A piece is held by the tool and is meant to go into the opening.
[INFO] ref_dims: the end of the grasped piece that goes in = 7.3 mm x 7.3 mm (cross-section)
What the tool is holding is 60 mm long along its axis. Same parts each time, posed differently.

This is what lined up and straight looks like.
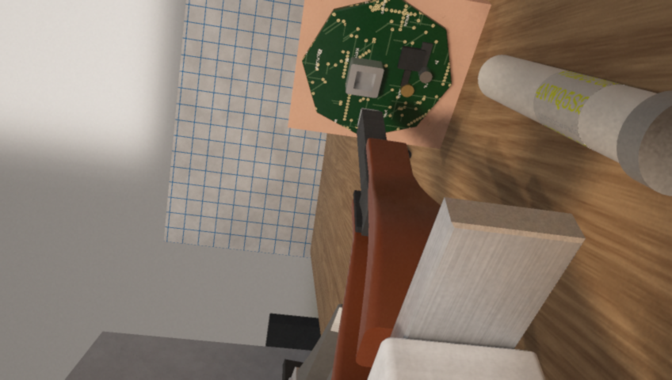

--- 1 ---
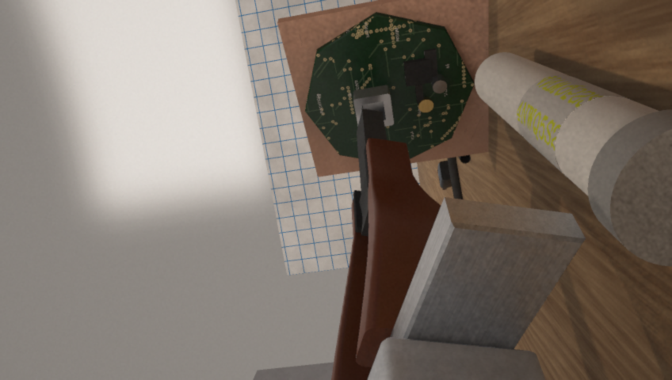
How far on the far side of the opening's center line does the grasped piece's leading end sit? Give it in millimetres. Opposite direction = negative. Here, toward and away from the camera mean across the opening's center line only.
0.1

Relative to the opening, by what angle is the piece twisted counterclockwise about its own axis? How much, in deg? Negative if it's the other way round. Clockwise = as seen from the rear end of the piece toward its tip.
-20

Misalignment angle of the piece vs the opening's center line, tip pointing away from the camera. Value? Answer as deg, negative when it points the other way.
0

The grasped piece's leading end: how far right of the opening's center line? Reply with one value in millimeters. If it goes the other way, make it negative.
-2.2

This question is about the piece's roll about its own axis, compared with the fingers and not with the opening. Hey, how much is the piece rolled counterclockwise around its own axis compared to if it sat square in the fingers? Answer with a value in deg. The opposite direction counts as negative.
0

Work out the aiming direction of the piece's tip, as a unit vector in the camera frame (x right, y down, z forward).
[-0.01, -0.62, 0.78]

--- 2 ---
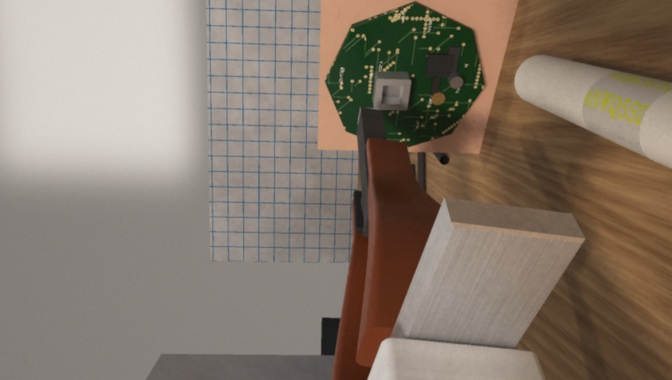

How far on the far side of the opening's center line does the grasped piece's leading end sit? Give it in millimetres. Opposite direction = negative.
-2.5

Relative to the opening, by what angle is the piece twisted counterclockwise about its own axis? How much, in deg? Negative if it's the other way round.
-5

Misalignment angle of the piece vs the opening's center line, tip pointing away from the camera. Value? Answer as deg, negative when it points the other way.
-1

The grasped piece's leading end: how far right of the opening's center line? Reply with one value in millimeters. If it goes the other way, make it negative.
-10.6

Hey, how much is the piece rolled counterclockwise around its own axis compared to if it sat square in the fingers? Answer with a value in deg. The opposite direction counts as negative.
3

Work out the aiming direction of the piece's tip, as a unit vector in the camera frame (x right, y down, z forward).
[-0.02, -0.63, 0.77]

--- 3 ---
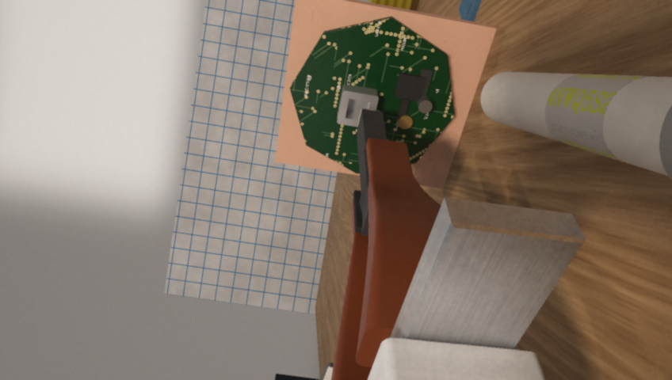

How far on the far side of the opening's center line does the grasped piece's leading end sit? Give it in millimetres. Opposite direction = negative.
1.1

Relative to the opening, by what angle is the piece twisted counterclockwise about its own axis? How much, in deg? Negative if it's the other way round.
0

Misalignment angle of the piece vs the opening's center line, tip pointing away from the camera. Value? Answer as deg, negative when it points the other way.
-6

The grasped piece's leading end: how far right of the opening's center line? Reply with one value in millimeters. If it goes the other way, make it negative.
4.1

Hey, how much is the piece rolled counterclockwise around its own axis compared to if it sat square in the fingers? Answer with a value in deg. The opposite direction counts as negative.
0

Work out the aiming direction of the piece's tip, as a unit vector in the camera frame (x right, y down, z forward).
[-0.01, -0.62, 0.78]

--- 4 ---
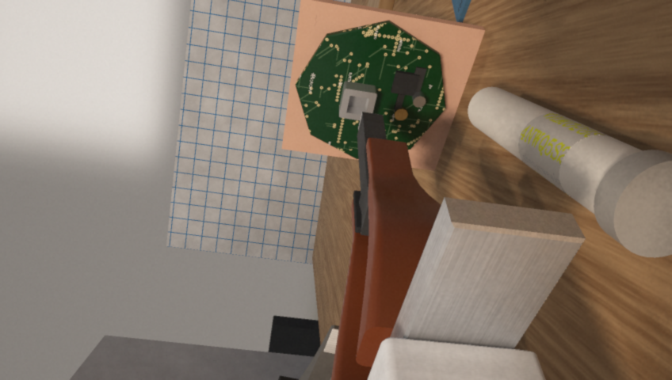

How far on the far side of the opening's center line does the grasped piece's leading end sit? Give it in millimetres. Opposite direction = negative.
-5.7

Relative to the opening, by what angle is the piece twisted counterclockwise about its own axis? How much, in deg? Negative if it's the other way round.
0

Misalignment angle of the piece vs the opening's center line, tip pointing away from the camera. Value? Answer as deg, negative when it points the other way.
2

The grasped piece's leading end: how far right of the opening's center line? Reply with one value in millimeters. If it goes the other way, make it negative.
4.2

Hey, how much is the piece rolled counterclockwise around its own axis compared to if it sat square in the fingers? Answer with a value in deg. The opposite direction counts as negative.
0

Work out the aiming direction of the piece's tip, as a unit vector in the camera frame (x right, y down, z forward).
[0.00, -0.59, 0.81]

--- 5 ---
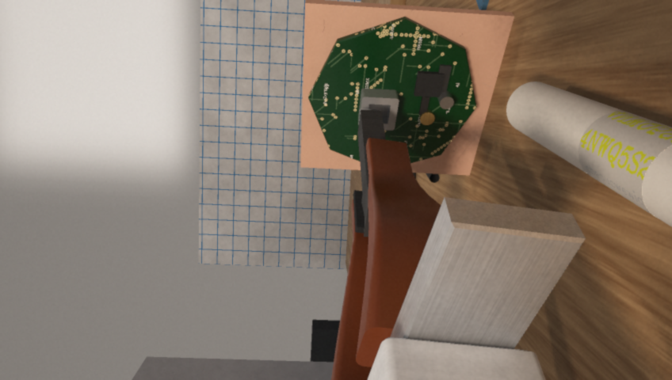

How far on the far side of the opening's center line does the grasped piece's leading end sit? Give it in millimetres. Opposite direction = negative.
-0.7

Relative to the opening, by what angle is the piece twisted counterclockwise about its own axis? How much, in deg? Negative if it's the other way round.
0

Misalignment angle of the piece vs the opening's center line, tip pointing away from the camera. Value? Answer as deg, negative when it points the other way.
0

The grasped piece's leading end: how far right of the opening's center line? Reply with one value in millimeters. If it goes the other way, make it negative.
-3.9

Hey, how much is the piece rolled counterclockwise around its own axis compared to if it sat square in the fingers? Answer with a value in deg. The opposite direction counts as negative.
6

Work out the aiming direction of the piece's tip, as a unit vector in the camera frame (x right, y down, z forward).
[-0.01, -0.62, 0.78]
